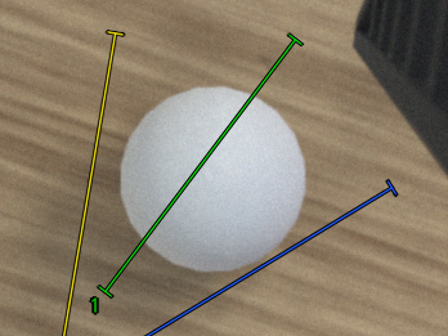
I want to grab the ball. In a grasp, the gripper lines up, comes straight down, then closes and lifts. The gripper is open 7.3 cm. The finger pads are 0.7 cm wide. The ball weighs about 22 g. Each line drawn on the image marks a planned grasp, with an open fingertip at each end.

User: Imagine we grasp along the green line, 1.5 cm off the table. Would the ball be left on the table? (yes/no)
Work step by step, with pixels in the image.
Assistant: Open fingertips: (105, 291) and (295, 39)
Way in: clear.
The fingers overlap it by 2.7 cm from their tips.
Width at the pads: 4.0 cm
Once gripped, the pads press on it head-on.
Weight: about 22 g
Center of mass: (212, 179), 0.4 cm horizontally from the middle of where it's gripped
The pads can hold that.
Answer: no
